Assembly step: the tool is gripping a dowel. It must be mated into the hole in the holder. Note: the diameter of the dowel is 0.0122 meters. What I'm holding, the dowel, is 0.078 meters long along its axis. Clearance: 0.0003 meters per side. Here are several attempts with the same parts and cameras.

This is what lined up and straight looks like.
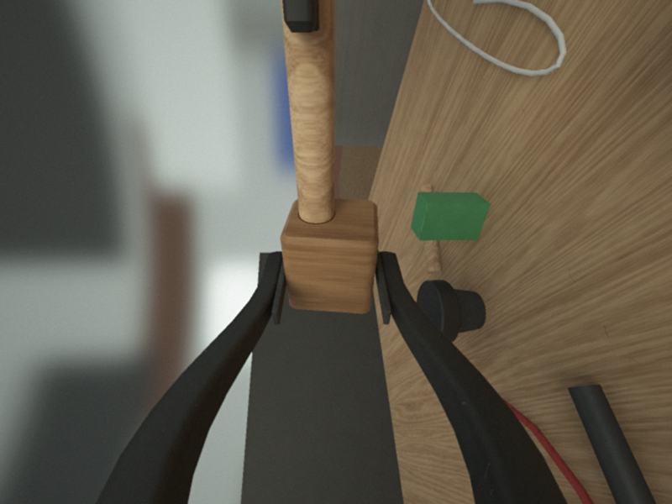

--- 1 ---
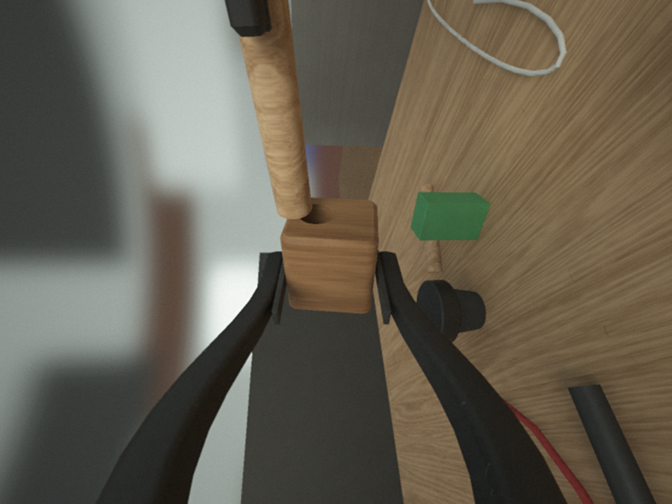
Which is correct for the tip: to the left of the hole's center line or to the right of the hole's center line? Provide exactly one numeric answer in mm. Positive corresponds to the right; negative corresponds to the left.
-8
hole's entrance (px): (316, 213)
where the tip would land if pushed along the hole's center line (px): (294, 210)
